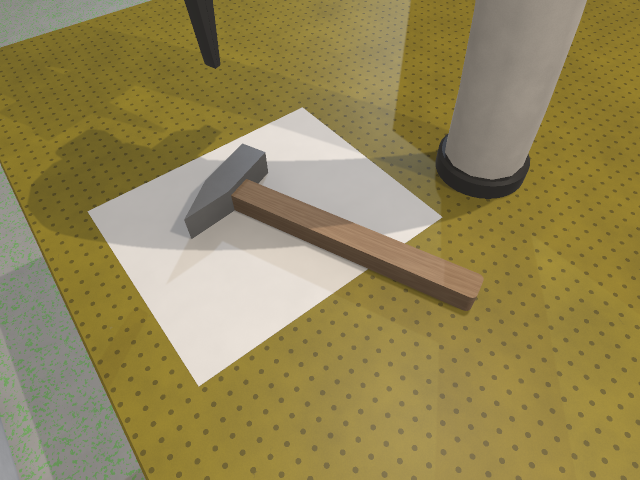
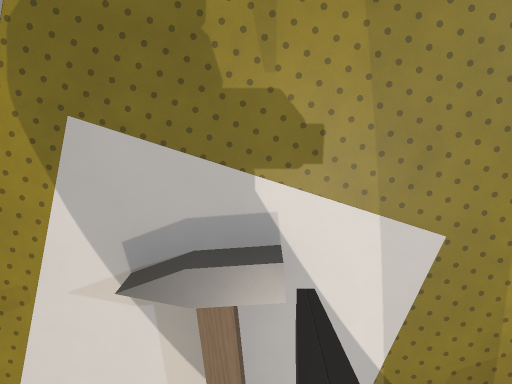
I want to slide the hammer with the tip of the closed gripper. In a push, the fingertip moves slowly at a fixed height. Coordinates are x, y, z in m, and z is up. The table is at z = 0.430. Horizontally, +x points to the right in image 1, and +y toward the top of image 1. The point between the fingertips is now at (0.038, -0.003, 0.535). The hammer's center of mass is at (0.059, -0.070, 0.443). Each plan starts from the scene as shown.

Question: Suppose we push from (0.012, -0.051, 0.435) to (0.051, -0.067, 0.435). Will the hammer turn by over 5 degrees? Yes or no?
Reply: No

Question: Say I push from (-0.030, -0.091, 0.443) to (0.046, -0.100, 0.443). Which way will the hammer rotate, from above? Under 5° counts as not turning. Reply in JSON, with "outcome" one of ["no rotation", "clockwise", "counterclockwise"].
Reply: {"outcome": "counterclockwise"}

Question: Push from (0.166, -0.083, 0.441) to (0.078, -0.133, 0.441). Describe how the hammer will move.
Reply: It slides, and turns clockwise by about 45° (seen from above).

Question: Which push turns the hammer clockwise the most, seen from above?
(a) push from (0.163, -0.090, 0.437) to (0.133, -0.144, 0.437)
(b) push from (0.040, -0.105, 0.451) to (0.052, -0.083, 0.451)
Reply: (a)

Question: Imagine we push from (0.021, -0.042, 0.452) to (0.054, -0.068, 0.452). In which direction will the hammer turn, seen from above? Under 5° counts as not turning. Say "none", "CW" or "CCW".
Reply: none

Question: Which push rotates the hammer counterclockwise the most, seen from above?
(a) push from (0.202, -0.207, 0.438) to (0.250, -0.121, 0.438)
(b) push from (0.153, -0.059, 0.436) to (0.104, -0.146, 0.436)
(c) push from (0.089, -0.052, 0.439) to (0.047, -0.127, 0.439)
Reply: (a)
